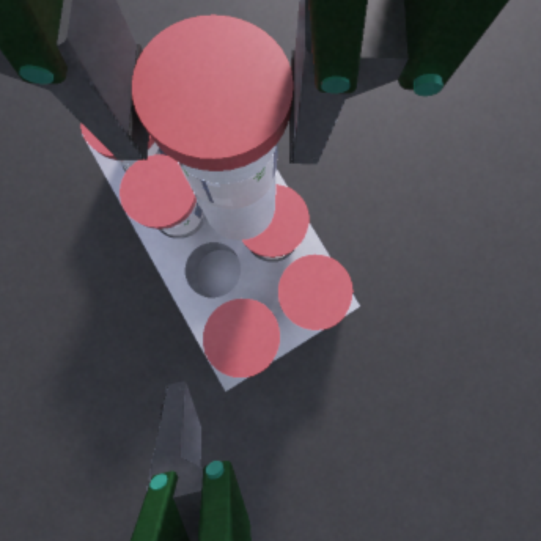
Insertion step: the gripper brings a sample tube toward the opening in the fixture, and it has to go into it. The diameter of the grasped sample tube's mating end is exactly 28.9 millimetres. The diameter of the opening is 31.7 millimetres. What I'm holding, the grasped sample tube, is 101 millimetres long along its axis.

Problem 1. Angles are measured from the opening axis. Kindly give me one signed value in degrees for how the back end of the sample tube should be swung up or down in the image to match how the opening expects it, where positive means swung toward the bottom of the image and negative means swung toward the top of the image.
+5°

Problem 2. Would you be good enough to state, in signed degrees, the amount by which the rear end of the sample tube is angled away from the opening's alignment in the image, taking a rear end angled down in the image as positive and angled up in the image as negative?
-5°

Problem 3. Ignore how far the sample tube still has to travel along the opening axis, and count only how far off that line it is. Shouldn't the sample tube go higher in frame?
No

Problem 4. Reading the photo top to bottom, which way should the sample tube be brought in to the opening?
Toward the bottom

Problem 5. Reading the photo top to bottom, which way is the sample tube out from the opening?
Toward the top

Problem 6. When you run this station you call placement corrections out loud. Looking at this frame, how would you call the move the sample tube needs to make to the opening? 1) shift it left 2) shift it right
1

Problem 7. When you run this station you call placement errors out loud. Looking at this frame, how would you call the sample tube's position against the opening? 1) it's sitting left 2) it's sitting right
2

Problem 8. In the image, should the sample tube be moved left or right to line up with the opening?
Left
